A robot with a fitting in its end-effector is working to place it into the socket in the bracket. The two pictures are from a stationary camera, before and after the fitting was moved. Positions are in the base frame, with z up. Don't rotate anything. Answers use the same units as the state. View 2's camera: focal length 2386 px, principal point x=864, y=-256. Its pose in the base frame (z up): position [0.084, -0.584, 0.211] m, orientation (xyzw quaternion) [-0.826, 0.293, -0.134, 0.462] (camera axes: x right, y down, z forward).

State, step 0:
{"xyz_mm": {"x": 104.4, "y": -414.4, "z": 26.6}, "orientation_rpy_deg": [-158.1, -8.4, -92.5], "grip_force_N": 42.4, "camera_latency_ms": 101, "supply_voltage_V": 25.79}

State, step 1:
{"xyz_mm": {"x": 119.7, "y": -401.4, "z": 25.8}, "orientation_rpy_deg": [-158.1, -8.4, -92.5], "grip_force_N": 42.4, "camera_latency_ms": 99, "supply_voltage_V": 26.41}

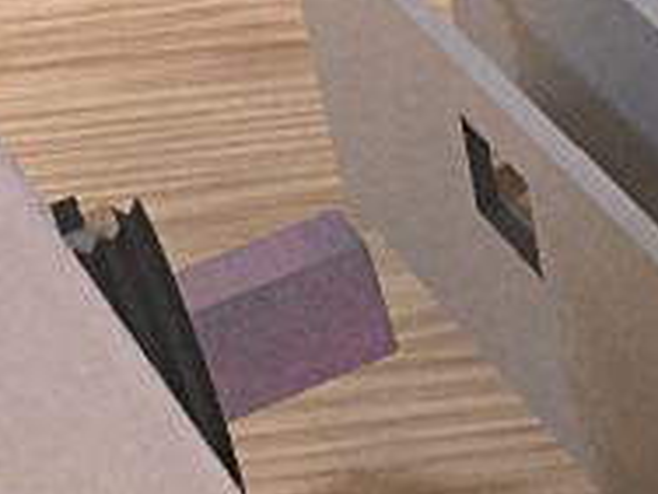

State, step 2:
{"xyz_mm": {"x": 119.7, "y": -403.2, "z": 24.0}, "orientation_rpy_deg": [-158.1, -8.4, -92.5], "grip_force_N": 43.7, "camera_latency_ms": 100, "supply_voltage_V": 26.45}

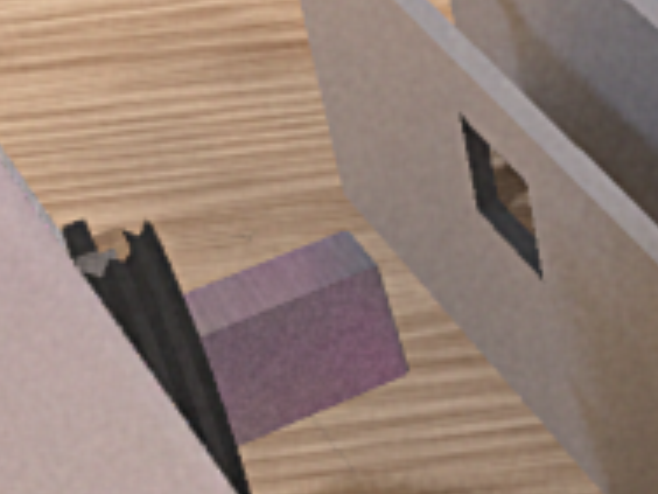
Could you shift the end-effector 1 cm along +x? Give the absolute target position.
{"x": 129.7, "y": -403.2, "z": 24.0}
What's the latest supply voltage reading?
26.45 V
